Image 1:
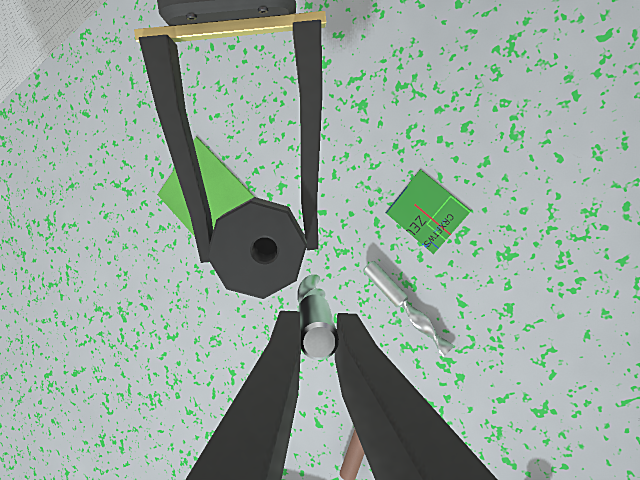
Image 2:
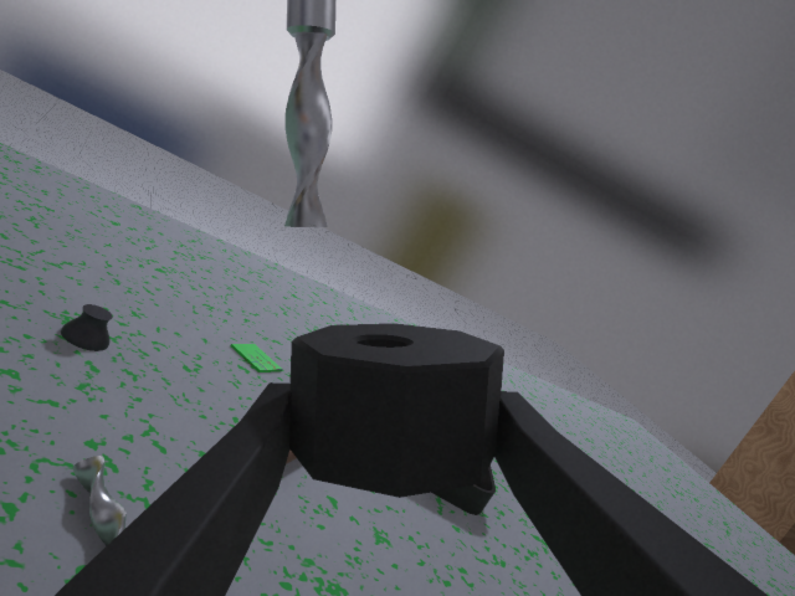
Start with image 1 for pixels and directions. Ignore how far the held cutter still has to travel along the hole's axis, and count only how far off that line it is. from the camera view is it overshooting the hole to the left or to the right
to the right
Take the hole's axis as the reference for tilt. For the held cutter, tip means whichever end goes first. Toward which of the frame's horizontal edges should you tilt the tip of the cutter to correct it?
Toward the top edge
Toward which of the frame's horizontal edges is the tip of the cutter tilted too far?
Toward the bottom edge
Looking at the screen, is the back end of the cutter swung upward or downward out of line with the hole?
upward
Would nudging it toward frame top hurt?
No
